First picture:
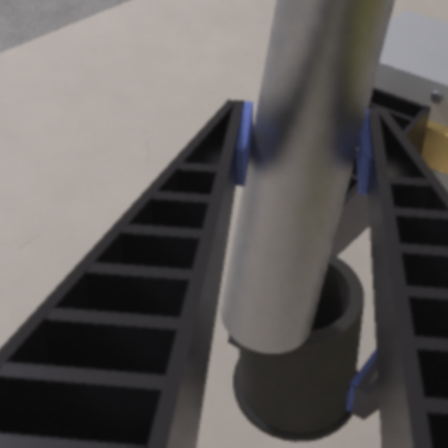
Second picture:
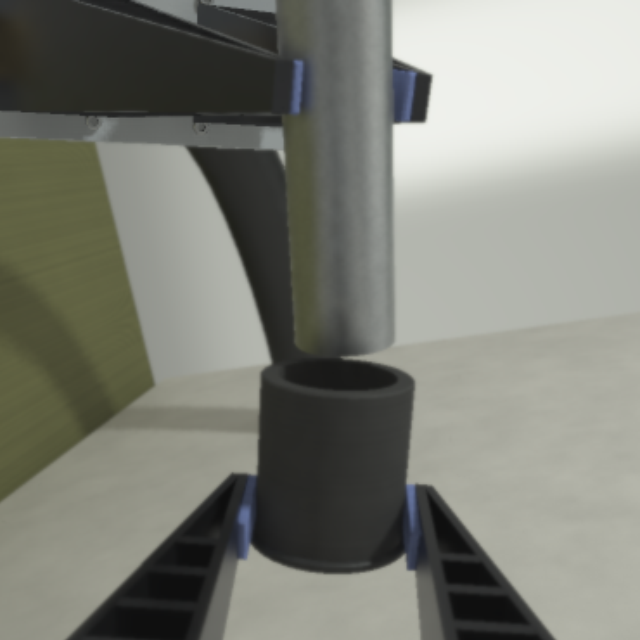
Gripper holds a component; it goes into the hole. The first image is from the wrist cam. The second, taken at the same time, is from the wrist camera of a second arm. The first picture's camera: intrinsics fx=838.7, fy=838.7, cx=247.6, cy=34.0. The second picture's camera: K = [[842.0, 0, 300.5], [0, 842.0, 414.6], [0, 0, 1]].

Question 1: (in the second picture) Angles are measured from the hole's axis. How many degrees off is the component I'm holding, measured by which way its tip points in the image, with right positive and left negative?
5°
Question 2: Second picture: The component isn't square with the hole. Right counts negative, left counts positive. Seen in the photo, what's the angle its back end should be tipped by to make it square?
-5°
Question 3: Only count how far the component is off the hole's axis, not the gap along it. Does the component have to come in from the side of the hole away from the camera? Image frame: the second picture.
Yes
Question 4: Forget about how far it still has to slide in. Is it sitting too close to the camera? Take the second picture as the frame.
No
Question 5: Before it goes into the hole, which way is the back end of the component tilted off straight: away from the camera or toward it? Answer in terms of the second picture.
The back end is tilted 6° toward the camera.
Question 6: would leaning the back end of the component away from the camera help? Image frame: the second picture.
yes
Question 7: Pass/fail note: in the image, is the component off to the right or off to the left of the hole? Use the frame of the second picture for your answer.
Off to the right
